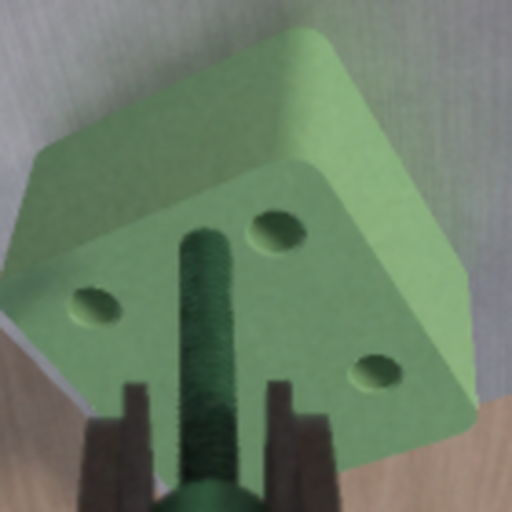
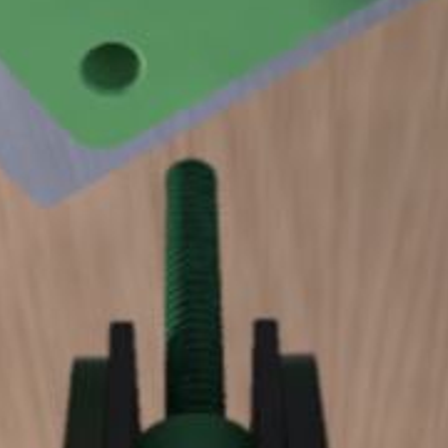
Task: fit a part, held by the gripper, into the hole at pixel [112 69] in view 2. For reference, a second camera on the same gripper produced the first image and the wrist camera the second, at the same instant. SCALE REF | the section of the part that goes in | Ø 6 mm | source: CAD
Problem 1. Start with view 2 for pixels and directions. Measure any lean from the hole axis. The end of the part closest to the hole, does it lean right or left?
It leans right.
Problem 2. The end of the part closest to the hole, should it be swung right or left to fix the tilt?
It should be swung left.
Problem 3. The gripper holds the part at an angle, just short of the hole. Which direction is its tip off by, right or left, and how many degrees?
Right, 6 degrees
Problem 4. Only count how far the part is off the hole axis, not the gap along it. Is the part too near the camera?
No
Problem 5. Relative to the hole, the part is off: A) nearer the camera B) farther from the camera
B
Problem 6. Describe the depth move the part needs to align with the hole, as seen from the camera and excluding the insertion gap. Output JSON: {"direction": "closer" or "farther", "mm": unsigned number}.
{"direction": "closer", "mm": 7.6}
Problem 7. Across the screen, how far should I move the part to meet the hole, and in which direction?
7.0 mm to the left
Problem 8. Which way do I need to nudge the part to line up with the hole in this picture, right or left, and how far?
Left, 7.0 mm
